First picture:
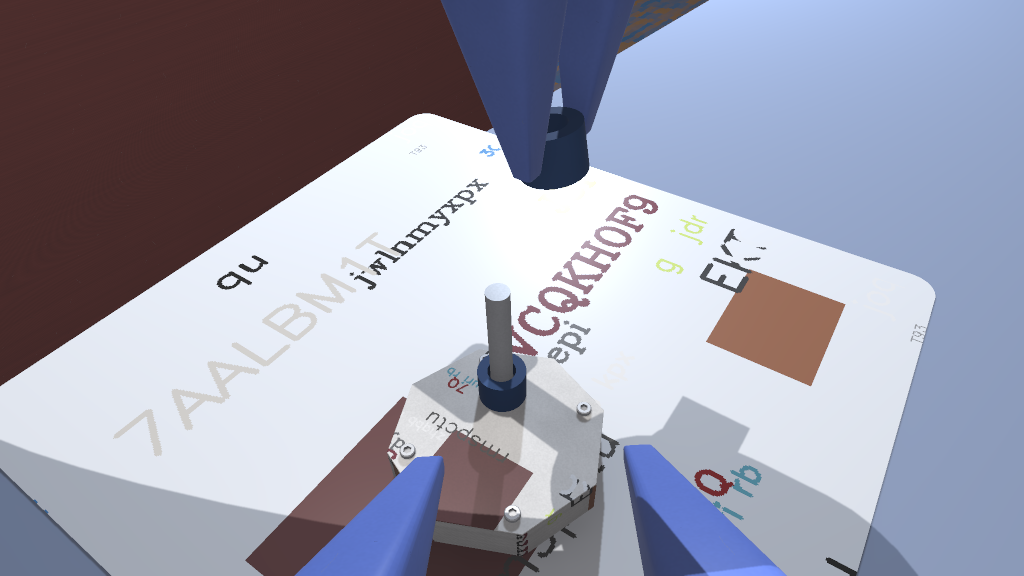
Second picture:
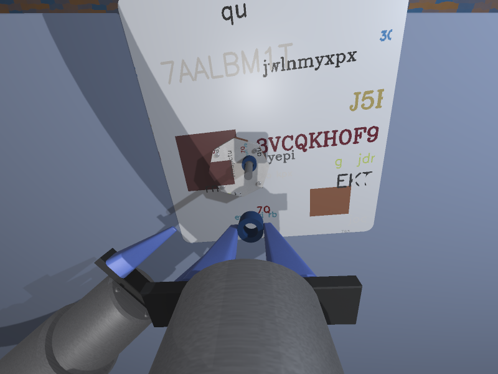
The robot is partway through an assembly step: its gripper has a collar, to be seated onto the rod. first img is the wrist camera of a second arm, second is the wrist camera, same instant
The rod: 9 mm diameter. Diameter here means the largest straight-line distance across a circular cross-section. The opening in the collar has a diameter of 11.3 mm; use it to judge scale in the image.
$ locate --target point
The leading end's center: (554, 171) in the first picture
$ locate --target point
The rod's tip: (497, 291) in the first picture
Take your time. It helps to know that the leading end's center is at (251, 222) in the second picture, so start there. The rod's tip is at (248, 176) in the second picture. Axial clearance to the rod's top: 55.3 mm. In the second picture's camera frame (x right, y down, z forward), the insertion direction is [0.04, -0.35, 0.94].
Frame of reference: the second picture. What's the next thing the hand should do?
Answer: Swing the collar's tail end 3 degrees to the right and 9 degrees further from the camera, pivoting on its leading end. Shift the collar 5 mm to the left and 20 mm nearer to the camera. Then guide it straight on.
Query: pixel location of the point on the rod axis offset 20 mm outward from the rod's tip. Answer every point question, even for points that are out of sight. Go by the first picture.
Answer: (495, 247)
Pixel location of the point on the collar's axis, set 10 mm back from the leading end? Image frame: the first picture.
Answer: (549, 138)
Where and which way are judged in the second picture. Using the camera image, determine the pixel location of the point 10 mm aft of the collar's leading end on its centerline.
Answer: (250, 227)
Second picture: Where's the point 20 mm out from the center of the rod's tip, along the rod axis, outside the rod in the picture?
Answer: (247, 183)
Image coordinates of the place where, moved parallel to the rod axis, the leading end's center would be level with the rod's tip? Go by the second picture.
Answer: (251, 193)
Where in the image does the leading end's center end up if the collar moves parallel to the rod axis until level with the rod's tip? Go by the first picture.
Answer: (550, 311)
